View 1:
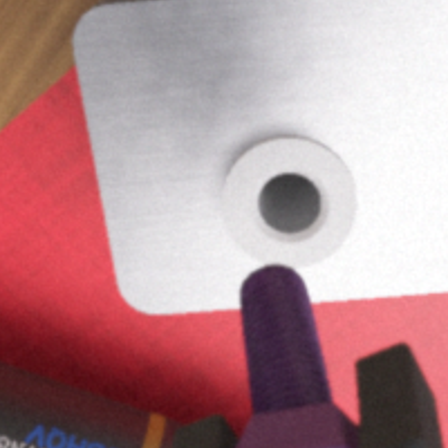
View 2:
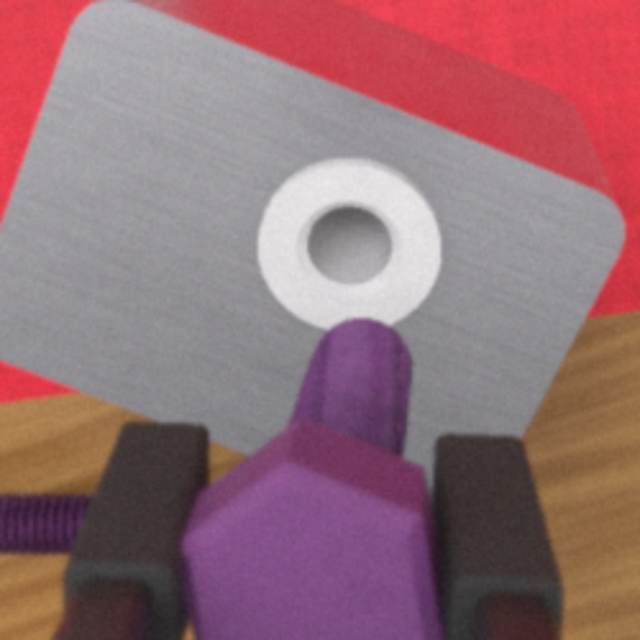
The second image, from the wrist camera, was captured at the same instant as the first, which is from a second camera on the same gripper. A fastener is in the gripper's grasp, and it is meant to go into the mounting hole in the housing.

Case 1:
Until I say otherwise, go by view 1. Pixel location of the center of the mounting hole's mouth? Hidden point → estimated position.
x=289, y=205
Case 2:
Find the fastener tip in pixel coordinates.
x=273, y=292
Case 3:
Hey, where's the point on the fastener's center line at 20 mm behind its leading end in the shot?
x=285, y=363
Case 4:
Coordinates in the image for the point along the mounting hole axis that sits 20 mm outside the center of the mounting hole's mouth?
x=287, y=243
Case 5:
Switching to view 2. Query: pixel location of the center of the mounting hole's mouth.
x=349, y=250
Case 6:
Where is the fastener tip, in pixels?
x=362, y=364
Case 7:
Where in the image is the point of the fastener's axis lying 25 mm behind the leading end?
x=342, y=454
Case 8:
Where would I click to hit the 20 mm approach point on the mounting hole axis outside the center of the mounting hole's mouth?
x=341, y=317
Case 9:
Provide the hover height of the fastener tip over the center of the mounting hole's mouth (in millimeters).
34.2 mm
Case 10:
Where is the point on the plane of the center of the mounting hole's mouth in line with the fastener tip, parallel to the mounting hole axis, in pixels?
x=371, y=240
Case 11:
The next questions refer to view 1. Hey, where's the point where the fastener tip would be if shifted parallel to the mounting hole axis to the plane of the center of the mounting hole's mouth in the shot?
x=278, y=220
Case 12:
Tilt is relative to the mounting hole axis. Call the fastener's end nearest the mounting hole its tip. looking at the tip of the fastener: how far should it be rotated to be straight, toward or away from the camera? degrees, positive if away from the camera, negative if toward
+8°
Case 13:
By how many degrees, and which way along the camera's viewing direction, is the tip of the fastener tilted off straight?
8° toward the camera
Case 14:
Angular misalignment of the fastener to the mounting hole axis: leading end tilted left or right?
Left
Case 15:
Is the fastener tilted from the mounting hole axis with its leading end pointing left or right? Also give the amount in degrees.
Left, 8°
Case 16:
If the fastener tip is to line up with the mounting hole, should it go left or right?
Right
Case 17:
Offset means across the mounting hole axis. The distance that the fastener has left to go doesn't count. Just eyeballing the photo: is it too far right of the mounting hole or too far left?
It's too far left.
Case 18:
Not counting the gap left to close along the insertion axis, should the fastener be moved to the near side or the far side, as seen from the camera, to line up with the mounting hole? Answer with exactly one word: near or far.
near
